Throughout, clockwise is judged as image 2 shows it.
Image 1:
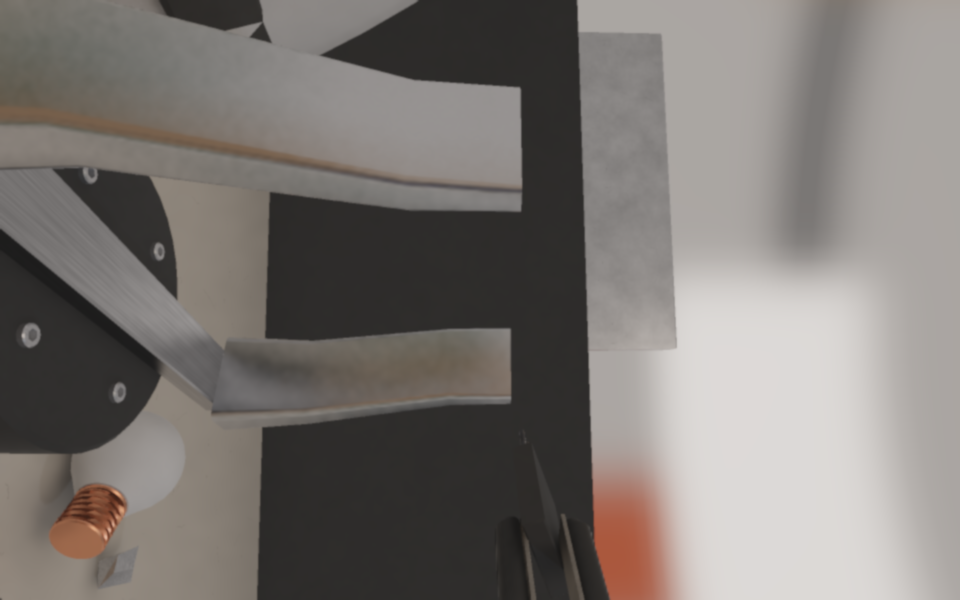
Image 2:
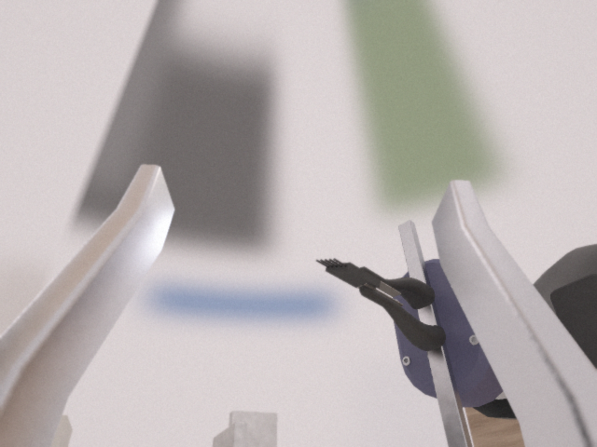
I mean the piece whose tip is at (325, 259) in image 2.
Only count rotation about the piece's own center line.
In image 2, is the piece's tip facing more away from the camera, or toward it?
toward
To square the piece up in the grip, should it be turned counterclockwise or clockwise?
counterclockwise
